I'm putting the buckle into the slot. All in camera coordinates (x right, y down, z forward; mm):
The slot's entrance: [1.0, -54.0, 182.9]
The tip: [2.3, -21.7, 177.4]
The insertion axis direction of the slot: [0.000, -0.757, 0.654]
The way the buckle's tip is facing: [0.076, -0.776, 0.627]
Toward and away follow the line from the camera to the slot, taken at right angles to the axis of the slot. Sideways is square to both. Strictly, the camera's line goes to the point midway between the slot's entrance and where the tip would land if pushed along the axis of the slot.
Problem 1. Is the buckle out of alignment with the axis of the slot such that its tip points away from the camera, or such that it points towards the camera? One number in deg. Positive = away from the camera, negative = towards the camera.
-2

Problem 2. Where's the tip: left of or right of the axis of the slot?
right

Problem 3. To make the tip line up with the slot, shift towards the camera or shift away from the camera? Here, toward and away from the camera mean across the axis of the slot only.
towards

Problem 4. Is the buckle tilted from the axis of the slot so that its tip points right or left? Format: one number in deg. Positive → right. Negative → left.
+4
